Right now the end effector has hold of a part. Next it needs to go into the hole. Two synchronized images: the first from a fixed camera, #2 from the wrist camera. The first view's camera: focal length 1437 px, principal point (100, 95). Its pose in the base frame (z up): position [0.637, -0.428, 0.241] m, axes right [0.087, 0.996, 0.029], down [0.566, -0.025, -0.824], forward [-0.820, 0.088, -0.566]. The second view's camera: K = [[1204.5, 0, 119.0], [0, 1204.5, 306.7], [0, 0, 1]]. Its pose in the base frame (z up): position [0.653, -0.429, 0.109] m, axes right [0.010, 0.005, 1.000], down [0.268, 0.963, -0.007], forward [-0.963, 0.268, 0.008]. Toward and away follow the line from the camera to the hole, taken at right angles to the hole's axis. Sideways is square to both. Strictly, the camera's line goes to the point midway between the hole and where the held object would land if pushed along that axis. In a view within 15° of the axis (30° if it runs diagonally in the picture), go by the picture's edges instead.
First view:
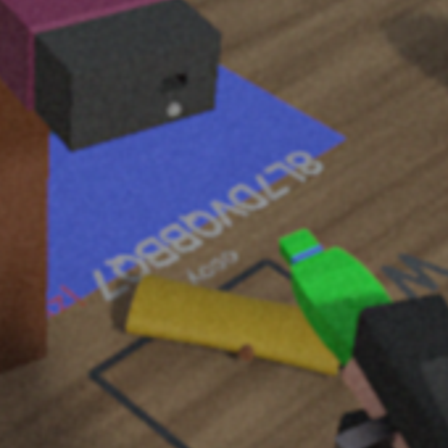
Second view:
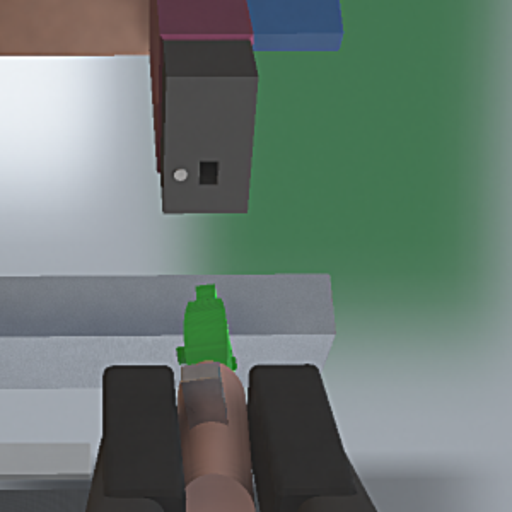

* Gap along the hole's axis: 34.3 mm
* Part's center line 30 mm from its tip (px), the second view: (214, 446)
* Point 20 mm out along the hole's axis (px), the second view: (217, 249)
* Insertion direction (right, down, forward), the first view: [-0.48, -0.51, 0.72]
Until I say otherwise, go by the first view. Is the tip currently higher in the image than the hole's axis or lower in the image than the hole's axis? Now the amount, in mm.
Lower, 3.8 mm
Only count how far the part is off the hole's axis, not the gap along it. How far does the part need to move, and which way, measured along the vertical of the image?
3.8 mm toward the top
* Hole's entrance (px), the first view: (174, 84)
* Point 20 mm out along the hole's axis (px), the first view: (250, 158)
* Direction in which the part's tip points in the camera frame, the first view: [-0.41, -0.56, 0.72]
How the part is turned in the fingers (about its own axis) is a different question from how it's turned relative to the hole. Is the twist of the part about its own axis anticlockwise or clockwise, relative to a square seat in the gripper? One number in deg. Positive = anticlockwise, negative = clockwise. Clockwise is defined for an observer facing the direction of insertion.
10
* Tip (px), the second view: (207, 296)
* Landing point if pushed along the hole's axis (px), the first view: (157, 103)
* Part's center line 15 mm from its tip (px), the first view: (354, 318)
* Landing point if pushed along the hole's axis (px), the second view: (192, 158)
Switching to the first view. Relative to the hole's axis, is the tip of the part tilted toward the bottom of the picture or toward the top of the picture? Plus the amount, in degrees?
Up, 5°
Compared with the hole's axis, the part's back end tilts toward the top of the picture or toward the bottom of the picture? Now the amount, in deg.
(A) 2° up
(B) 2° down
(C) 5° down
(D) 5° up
C
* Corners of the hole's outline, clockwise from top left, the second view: (200, 162), (218, 162), (216, 184), (198, 185)
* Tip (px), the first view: (292, 240)
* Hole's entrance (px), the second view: (208, 173)
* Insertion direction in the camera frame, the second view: [-0.01, -0.63, 0.78]
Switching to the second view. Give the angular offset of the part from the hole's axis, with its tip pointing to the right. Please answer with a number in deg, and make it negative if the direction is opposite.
2
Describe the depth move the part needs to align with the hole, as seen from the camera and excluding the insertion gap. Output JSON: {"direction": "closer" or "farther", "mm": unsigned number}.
{"direction": "farther", "mm": 3.1}
